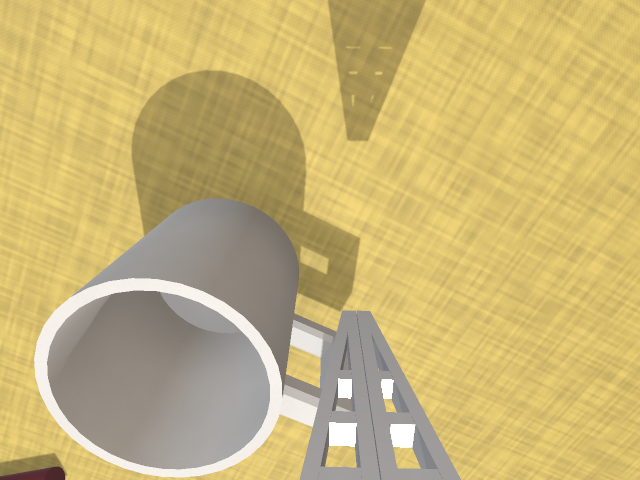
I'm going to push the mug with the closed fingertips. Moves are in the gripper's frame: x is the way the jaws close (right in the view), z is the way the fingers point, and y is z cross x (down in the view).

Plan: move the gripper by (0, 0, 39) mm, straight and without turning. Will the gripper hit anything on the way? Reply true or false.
false

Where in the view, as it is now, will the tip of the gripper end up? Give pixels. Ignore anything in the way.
(348, 262)

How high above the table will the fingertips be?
29 mm
